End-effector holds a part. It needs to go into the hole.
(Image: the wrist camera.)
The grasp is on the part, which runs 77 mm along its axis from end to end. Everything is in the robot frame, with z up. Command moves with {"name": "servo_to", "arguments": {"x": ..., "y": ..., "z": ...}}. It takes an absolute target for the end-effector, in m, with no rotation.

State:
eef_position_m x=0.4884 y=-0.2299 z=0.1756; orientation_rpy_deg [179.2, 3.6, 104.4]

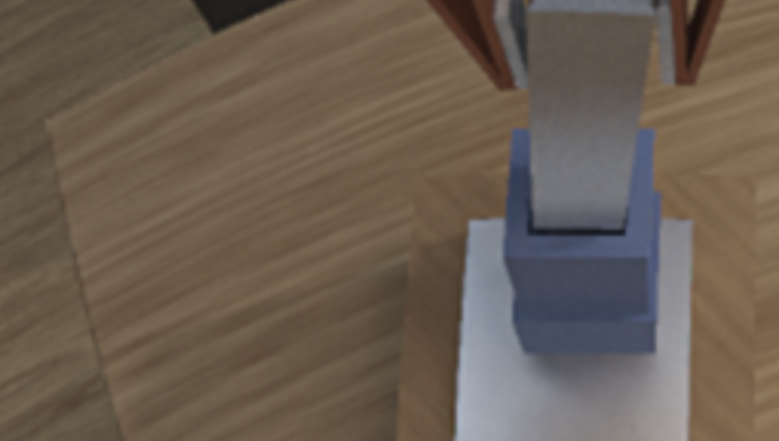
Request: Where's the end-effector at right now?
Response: x=0.4884 y=-0.2299 z=0.1756
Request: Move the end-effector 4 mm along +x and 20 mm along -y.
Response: {"name": "servo_to", "arguments": {"x": 0.4924, "y": -0.2499, "z": 0.1756}}
